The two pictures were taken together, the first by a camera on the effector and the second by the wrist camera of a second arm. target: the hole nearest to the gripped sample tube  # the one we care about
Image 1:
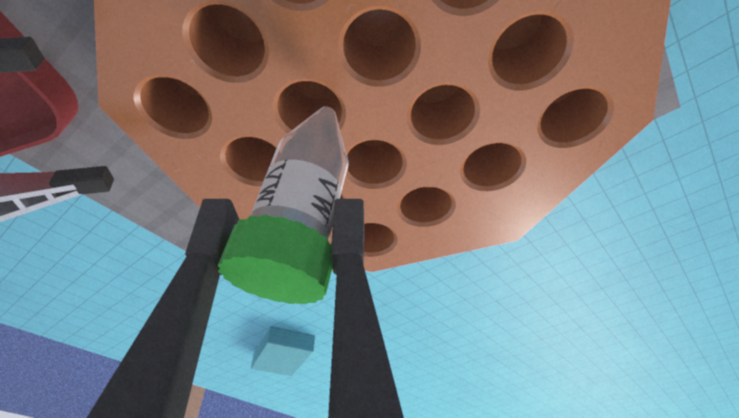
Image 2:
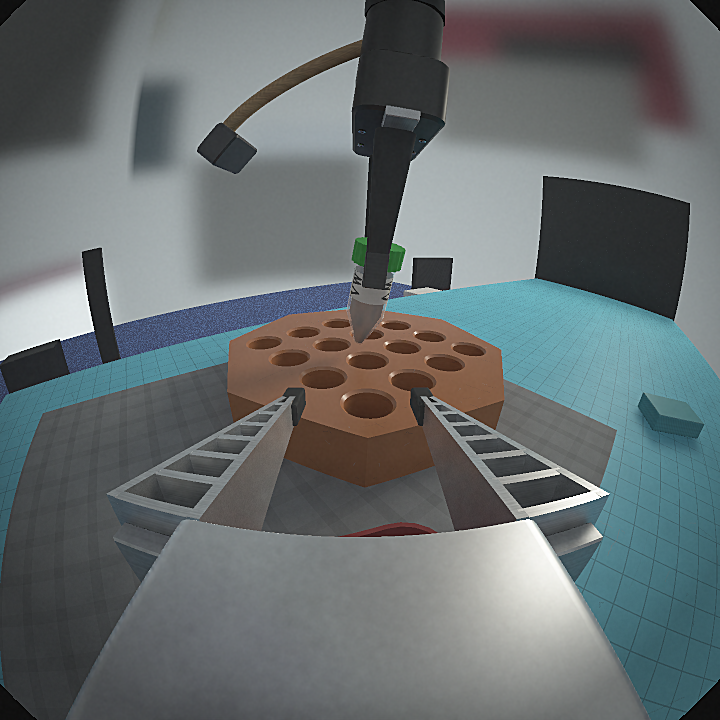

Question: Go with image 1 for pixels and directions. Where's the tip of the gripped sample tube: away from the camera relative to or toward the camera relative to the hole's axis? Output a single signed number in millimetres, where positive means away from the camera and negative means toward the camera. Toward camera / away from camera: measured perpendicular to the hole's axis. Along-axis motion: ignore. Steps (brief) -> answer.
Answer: Image 1: tip at [327, 113], hole at [309, 112]
Image 2: tip at [358, 341], hole at [367, 359]
Let g be the gap along the axis, d the offset away from image 1's camera, and s the offset to the right in image 1
s ≈ 8.0 mm
In image 1 it looks -1.5 mm out along the axis: 0.56 g + 0.83 d - 0.03 s = -1.5
In image 2 it looks 14.2 mm out along the axis: 0.91 g - 0.07 d + 0.4 s = 14.2
Solving: g = 11.4 mm, d = -9.2 mm
Answer: -9.2
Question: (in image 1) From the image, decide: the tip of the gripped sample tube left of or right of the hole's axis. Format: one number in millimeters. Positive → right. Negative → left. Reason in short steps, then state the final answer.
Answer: Tip at [327, 113], hole at [309, 112]
Gap along the axis ≈ 11.3 mm
Pushed straight in, it lands at [329, 99]
Its miss has a component of 17.6 px right
Scale that way ≈ 2.18 px/mm
Offset = 17.6 / 2.18 = 8.1 mm
Answer: 8.1
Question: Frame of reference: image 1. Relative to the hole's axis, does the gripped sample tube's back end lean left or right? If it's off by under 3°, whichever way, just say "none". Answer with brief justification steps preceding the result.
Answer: Tip at [327, 113]
50 mm back along its center line: [297, 205]
If it were straight, that would be at [317, 192]
The difference has a component of 17.2 px left
At about 2.78 px/mm, that's 17.2 / 2.78 = 6.2 mm
Its back end leans asin(6.2 / 50) = 7° that way, so its tip points right
Answer: Left
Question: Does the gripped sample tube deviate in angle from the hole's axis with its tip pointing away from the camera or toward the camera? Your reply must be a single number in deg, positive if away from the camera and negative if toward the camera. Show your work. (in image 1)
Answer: Tip at [327, 113]
50 mm back along its center line: [297, 205]
If it were straight, that would be at [317, 192]
The difference has a component of 18.6 px away from the camera
At about 1.91 px/mm, that's 18.6 / 1.91 = 9.7 mm
Its back end leans asin(9.7 / 50) = 11° that way, so its tip points toward the camera
Answer: -11
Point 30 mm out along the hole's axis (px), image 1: [302, 152]
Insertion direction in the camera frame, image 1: [0.00, -0.73, 0.68]
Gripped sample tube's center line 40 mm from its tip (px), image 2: [368, 296]
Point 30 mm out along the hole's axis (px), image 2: [368, 323]
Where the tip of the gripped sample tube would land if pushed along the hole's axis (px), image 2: [358, 354]
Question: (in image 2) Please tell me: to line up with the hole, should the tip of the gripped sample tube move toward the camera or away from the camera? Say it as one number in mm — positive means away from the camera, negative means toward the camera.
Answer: -9.6
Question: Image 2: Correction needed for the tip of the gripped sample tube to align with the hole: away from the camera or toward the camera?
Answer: Toward
